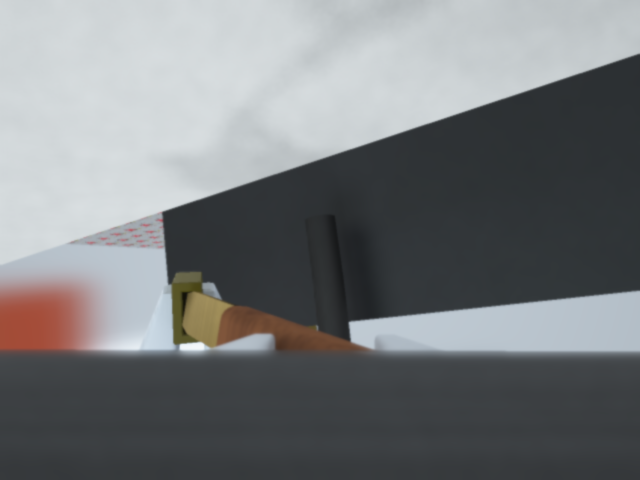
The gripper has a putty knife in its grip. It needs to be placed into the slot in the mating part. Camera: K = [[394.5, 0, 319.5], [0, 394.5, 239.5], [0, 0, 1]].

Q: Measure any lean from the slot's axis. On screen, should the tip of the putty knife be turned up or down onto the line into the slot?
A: up
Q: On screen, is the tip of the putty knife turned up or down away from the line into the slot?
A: down
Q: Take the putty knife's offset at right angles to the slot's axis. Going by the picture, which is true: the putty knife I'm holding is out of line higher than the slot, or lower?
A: higher
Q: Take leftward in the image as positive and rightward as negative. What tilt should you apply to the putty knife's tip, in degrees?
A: -21.2°
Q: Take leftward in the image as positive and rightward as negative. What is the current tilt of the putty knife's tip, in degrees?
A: 21.2°
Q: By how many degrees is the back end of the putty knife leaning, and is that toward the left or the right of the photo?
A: 21.2°, toward the right.
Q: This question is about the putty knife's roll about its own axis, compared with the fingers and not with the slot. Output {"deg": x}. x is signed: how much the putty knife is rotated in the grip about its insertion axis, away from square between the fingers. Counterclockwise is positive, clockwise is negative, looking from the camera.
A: {"deg": -10.2}
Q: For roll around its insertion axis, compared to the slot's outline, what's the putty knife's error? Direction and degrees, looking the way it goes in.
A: Clockwise 11.8°
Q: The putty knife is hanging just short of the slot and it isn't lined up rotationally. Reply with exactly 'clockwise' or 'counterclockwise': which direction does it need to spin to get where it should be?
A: counterclockwise
